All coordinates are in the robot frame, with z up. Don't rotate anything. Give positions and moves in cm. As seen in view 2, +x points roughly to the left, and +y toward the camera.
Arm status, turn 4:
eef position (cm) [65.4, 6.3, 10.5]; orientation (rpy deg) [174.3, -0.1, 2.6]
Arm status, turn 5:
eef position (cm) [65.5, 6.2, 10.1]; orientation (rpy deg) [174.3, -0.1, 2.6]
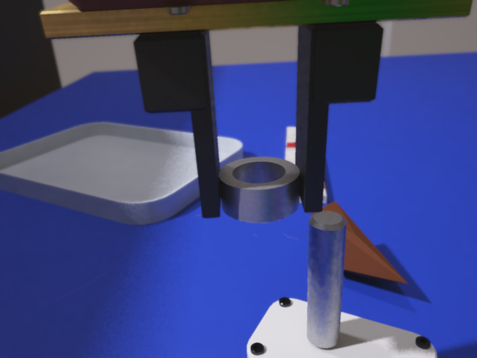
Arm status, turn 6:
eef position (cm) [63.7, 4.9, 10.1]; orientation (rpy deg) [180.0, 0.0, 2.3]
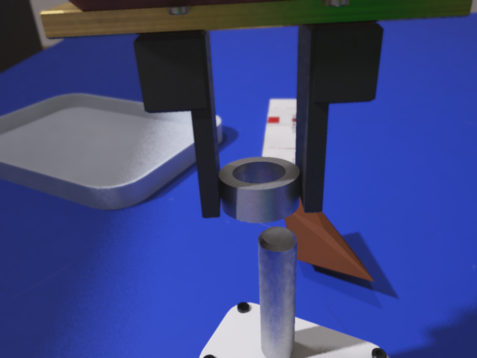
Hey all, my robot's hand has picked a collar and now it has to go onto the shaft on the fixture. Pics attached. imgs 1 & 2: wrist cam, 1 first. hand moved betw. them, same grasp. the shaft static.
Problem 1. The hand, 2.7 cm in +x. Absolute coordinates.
[66.4, 4.9, 10.1]

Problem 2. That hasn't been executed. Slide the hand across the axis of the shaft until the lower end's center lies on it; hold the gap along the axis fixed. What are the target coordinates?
[63.2, 4.9, 10.1]

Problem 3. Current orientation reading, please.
[180.0, 0.0, 2.3]

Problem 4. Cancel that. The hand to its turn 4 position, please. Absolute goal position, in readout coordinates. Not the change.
[65.4, 6.3, 10.5]
